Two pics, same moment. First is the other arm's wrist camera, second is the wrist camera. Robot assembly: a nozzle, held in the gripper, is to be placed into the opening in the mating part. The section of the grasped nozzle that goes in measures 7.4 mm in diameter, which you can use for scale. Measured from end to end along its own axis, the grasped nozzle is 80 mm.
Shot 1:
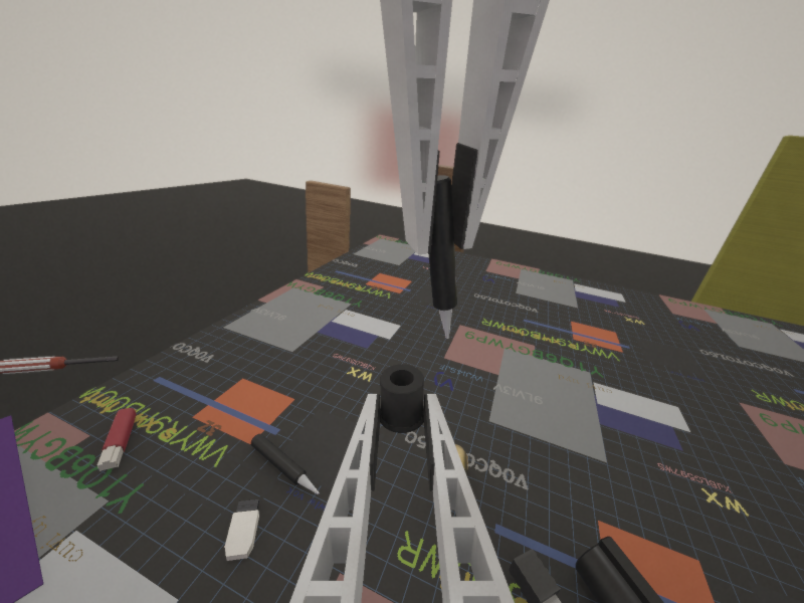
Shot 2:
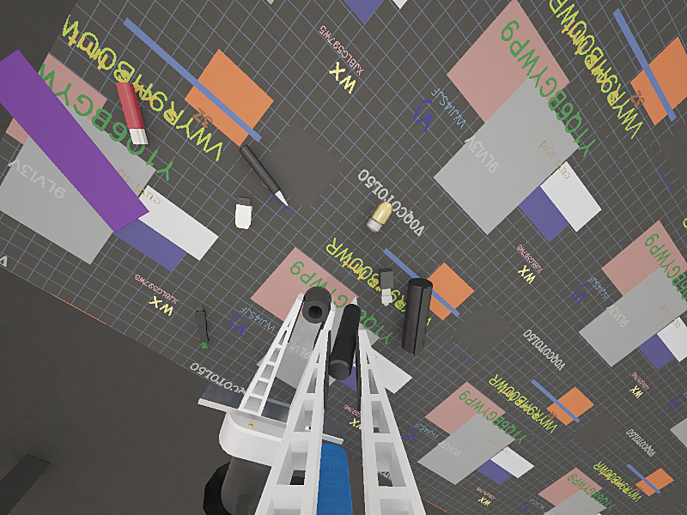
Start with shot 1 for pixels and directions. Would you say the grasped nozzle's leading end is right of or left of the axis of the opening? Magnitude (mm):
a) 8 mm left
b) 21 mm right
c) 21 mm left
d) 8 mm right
b
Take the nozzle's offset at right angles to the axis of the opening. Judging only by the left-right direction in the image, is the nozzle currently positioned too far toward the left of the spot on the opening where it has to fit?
No
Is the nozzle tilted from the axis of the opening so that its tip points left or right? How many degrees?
6.9° right
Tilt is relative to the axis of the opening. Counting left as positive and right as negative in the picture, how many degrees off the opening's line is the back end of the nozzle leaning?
6.9°
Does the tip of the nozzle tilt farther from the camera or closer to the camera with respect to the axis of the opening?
farther
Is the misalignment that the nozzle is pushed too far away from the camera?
Yes
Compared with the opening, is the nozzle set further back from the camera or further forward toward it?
Further back
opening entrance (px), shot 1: (402,377)
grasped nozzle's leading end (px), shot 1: (447,338)
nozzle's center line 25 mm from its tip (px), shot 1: (444,296)
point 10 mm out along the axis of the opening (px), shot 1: (402,360)
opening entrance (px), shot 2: (315,312)
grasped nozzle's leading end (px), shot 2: (355,298)
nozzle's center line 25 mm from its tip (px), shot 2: (351,314)
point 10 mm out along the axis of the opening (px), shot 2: (313,319)
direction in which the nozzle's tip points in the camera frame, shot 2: [0.14, -0.31, 0.94]
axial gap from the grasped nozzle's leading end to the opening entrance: 5 mm
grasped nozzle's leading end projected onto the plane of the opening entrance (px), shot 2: (355,294)
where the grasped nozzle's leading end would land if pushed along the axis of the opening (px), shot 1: (446,346)
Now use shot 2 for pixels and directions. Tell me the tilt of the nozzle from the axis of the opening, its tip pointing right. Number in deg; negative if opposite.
7.5
